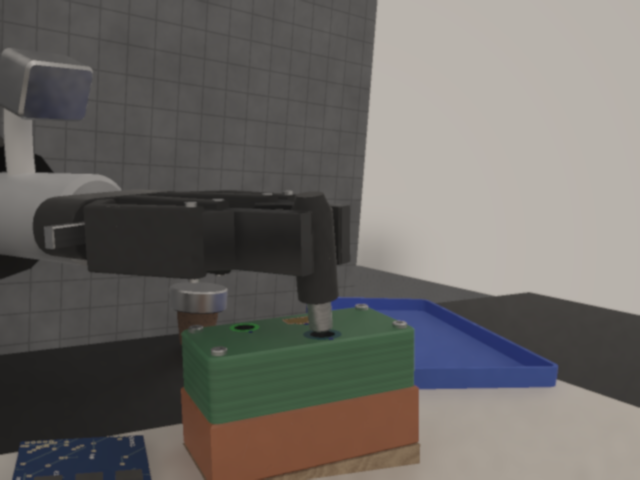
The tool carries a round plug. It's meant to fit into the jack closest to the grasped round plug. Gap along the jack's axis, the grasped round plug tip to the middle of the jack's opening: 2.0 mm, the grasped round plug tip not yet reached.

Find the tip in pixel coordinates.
(321, 329)

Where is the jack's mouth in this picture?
(322, 334)

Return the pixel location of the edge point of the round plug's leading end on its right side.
(329, 329)

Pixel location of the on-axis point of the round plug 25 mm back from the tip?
(316, 270)

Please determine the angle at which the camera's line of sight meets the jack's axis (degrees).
74

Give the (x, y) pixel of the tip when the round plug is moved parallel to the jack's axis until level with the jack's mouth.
(321, 334)

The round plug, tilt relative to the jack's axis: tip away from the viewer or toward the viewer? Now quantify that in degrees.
7 degrees away

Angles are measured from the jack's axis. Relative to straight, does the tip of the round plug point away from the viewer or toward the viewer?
away

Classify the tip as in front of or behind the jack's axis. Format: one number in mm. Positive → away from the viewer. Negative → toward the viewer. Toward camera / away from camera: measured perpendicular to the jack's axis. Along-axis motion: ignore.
-1

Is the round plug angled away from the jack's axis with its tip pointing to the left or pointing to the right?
right

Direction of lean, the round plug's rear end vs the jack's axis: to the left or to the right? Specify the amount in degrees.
4 degrees left
